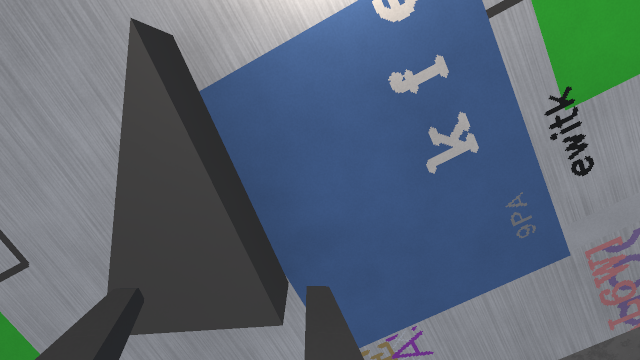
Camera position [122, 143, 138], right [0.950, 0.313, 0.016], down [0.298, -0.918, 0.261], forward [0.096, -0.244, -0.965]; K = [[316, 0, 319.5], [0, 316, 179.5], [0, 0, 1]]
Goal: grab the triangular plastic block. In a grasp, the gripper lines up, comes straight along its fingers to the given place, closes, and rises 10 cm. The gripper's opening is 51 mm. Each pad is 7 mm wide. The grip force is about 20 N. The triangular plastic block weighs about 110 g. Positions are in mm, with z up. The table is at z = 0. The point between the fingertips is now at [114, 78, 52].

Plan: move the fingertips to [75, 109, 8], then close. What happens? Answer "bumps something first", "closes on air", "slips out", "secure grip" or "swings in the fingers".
secure grip

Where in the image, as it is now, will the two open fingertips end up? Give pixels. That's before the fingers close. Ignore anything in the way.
[115, 139] and [240, 139]

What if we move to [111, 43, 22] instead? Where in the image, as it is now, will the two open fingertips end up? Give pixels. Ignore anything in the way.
[157, 316] and [276, 314]

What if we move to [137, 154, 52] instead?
[284, 71] and [481, 71]

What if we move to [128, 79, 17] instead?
[219, 249] and [340, 248]
